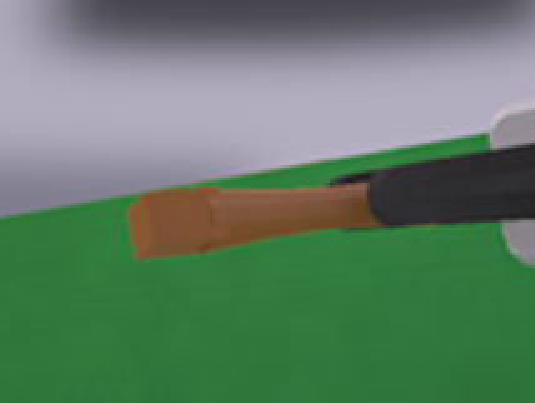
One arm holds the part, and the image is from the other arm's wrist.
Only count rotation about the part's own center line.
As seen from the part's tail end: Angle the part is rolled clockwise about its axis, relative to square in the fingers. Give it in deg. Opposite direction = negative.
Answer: +16
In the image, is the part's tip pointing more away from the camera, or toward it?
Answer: Toward
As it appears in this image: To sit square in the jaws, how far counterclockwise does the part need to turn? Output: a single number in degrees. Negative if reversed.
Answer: -16
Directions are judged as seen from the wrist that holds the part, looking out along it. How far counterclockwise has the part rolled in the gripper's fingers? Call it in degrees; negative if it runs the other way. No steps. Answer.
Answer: -16
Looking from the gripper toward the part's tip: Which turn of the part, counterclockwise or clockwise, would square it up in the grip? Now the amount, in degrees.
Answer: 16° counterclockwise
